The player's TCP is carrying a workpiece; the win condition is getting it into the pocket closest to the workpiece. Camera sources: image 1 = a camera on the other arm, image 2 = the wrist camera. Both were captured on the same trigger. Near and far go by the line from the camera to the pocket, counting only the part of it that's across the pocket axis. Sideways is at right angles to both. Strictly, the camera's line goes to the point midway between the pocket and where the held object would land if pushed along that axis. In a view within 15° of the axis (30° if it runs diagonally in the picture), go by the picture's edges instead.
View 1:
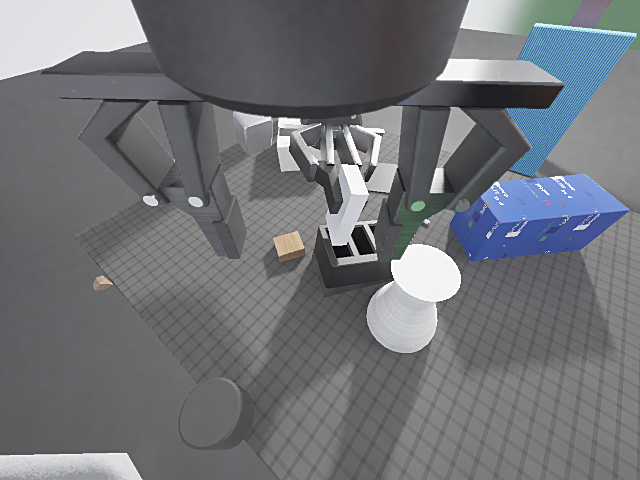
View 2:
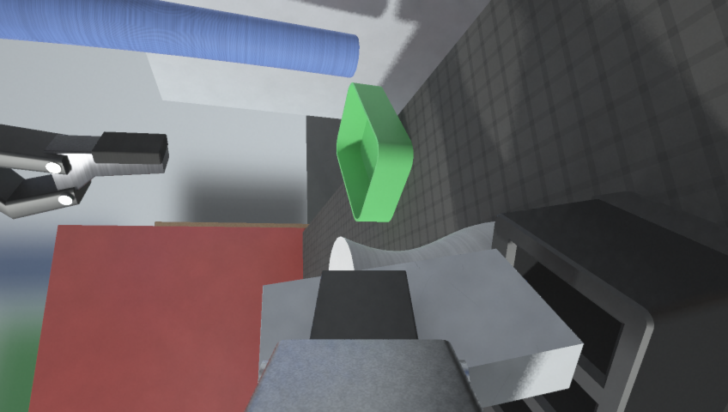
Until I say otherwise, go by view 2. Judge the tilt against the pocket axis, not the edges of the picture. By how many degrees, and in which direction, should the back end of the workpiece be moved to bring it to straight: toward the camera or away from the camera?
4.7°, toward the camera
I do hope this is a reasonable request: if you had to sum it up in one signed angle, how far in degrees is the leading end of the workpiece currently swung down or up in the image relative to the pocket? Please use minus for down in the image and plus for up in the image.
-1.9°
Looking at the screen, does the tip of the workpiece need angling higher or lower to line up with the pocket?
Higher
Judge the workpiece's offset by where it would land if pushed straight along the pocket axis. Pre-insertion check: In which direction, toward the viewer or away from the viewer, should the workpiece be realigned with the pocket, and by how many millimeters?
Away from the viewer, 7 mm
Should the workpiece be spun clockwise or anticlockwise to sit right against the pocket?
anticlockwise
